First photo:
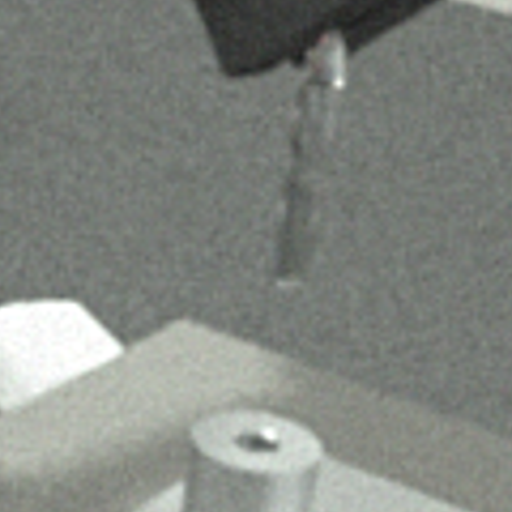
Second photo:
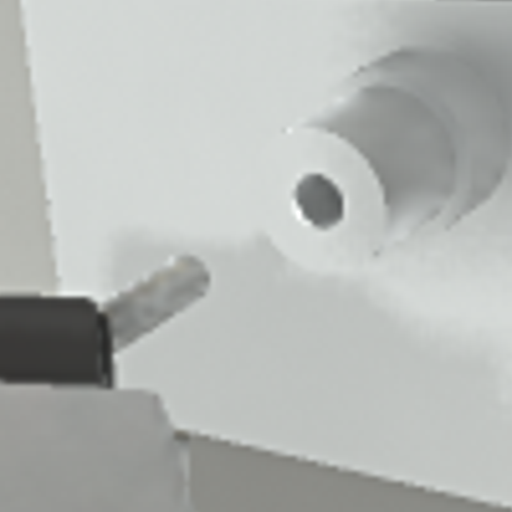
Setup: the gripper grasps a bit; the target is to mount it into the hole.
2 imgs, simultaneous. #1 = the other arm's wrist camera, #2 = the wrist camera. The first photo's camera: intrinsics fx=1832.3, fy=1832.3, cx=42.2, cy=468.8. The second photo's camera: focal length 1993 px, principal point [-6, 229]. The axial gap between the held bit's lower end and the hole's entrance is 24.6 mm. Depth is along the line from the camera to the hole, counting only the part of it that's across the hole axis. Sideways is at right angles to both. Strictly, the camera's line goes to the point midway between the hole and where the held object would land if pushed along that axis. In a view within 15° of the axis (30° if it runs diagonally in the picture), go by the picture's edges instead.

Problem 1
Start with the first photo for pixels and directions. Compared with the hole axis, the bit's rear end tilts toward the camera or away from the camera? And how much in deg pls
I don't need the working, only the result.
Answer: 0°

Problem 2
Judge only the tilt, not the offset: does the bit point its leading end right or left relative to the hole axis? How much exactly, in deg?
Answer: 0°
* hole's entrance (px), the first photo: [257, 441]
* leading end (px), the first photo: [286, 279]
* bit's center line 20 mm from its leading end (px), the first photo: [311, 135]
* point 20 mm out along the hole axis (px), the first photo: [279, 310]
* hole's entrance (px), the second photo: [317, 201]
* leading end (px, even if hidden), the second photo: [193, 275]
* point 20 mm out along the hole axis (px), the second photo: [220, 262]
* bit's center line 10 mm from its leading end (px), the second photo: [138, 309]
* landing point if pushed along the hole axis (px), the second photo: [314, 199]
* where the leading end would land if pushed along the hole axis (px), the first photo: [258, 442]
